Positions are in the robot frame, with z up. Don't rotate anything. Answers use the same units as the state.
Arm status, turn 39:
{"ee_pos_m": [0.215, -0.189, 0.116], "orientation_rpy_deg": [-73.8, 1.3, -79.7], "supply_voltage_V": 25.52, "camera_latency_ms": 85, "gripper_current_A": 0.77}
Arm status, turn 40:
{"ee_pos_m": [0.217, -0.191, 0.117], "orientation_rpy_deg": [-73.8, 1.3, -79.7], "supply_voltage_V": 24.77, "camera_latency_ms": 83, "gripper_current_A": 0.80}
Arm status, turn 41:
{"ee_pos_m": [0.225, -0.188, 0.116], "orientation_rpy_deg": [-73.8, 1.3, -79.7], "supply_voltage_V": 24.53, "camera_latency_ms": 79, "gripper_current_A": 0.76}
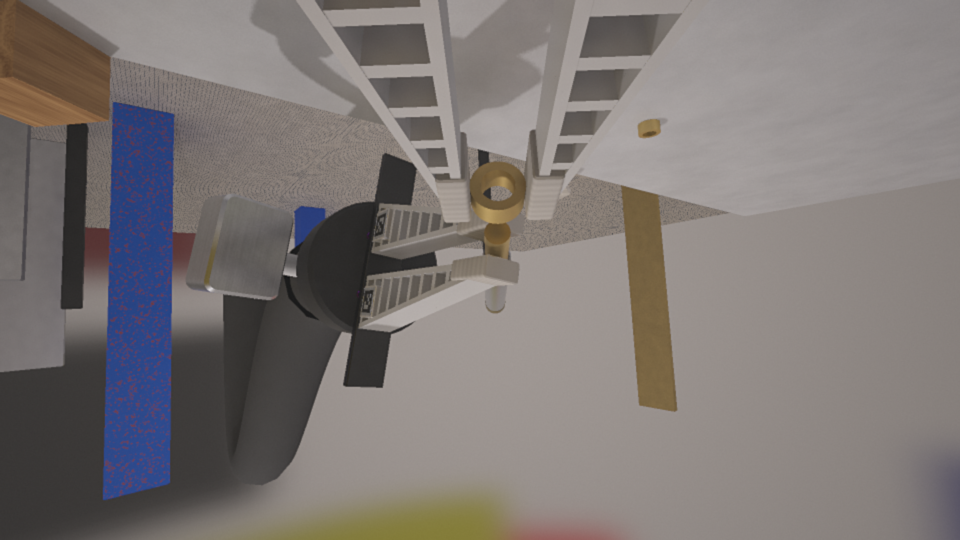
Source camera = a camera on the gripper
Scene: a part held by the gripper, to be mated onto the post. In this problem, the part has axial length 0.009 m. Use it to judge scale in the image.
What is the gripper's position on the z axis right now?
0.116

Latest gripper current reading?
0.76 A

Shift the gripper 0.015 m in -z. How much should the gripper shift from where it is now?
[0.000, 0.000, -0.015]

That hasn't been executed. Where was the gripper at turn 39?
[0.215, -0.189, 0.116]
